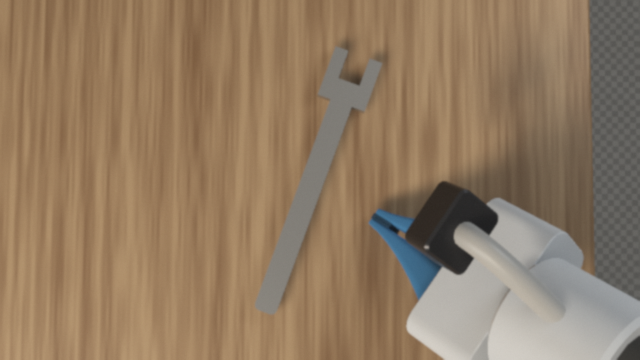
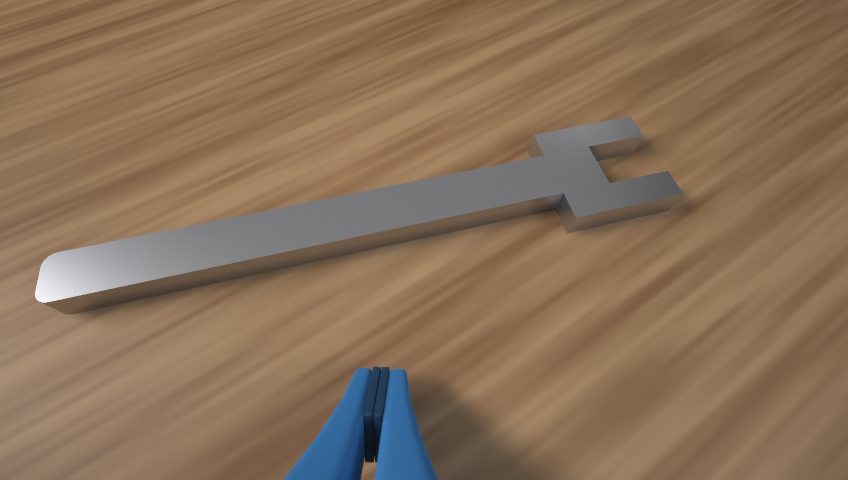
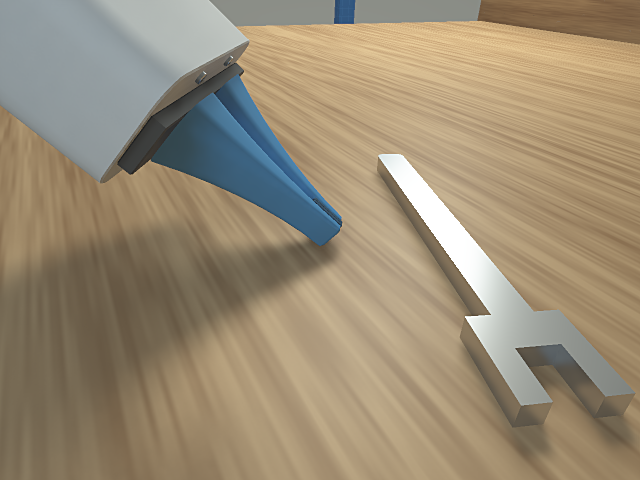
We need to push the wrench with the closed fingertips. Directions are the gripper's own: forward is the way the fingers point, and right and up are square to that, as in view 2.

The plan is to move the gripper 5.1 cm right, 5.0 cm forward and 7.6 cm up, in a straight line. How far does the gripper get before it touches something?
All the way

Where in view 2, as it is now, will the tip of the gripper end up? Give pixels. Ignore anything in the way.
(561, 80)

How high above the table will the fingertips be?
2.9 cm

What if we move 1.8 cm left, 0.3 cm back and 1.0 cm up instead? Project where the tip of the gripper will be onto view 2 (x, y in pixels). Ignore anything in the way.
(307, 360)

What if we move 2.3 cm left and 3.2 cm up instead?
(280, 271)
